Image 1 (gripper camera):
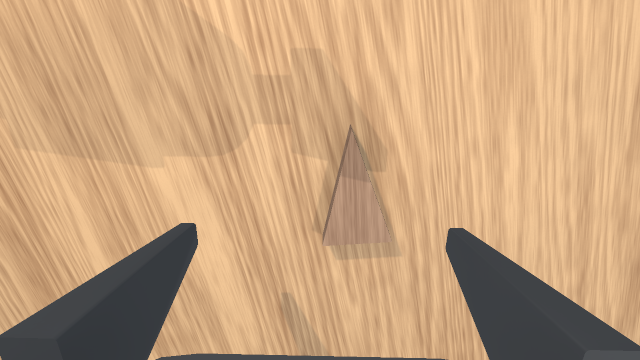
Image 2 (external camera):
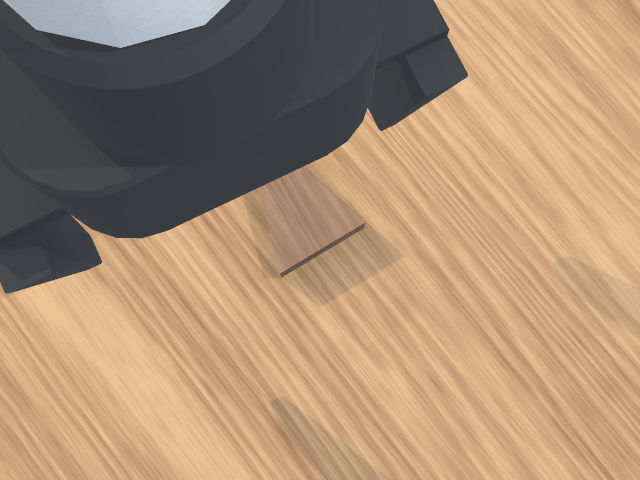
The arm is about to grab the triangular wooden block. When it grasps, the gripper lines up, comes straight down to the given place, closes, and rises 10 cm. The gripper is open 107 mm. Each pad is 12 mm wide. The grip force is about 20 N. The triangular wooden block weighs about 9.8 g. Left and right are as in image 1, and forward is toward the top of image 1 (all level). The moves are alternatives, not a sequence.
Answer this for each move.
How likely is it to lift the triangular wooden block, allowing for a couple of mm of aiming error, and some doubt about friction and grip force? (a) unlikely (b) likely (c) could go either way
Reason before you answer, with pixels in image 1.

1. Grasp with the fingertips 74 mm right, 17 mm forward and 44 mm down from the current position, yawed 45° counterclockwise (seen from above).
Open fingertips: (385, 229) and (553, 93)
Their height above the table: 9 mm
Way in: a finger hits the triangular wooden block at (380, 227).
Answer: a

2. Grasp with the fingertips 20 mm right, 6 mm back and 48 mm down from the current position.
Open fingertips: (262, 200) and (454, 203)
Their height above the table: 5 mm
Way in: clear.
The fingers overlap it by 7 mm from their tips.
Width at the pads: 29 mm
Once gripped, the pads press on it about 15° from head-on.
Weight: about 9.8 g
Center of mass: (354, 203), 1 mm horizontally from the middle of where it's gripped
The pads can hold that.
Answer: b
